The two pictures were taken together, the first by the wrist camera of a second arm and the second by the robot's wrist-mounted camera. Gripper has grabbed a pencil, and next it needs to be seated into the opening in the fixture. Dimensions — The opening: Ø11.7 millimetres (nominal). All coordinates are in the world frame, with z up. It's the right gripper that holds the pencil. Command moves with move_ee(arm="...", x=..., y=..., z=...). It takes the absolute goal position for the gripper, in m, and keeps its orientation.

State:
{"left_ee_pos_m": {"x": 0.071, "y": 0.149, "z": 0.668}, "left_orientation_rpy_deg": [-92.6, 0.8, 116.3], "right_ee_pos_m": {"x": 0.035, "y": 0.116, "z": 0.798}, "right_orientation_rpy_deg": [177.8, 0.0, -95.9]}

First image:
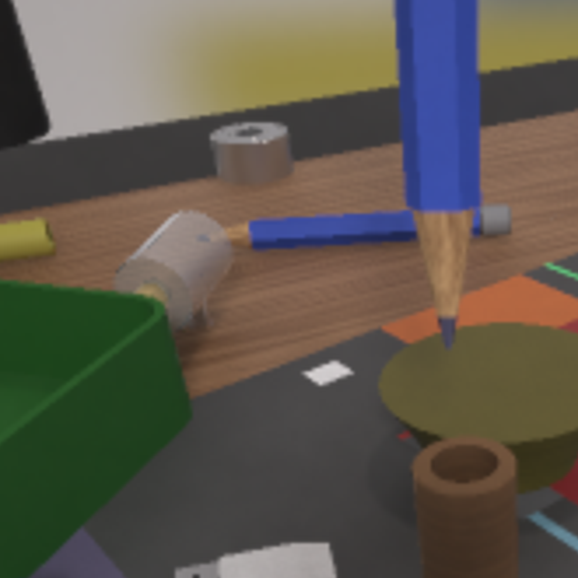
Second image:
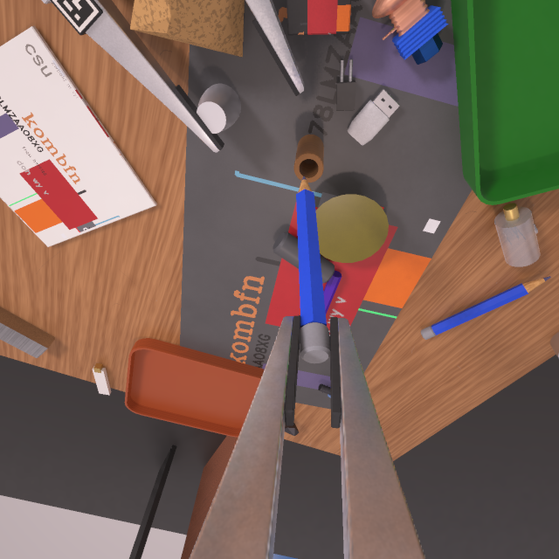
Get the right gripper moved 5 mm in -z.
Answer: move_ee(arm="right", x=0.035, y=0.116, z=0.793)
